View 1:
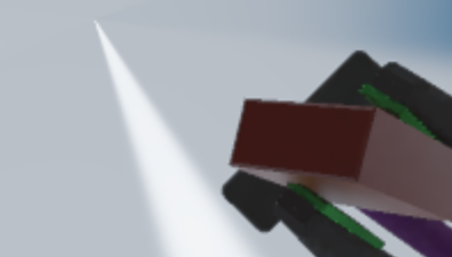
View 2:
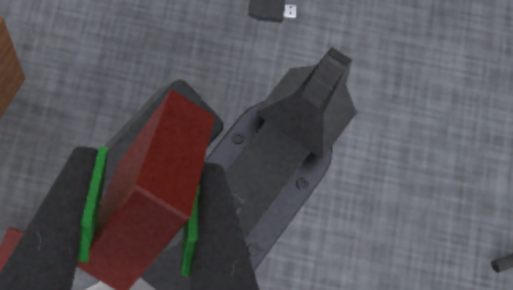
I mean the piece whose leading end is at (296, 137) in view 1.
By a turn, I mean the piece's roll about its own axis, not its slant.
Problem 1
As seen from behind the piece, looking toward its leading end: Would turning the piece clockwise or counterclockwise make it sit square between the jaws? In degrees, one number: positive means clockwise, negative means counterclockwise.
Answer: -24.7
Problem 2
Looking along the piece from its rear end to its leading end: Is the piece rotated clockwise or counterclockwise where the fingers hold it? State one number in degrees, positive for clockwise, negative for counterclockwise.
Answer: +24.7
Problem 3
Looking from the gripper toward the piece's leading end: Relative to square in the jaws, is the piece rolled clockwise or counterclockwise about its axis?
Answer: Clockwise
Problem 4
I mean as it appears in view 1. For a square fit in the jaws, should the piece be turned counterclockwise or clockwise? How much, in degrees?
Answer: 24.7° clockwise
